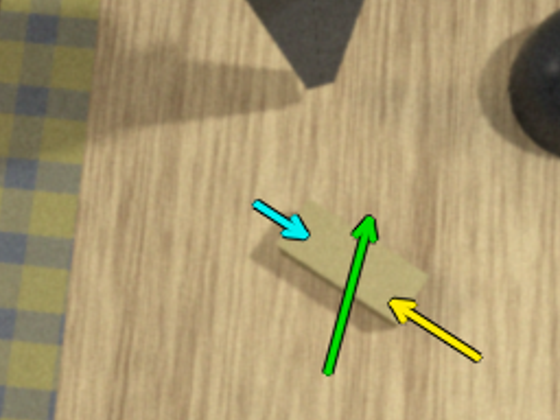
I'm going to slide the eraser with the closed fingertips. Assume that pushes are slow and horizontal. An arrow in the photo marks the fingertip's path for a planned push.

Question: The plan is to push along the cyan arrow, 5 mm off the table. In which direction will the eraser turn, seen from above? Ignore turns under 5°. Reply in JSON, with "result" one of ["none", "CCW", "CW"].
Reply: {"result": "none"}
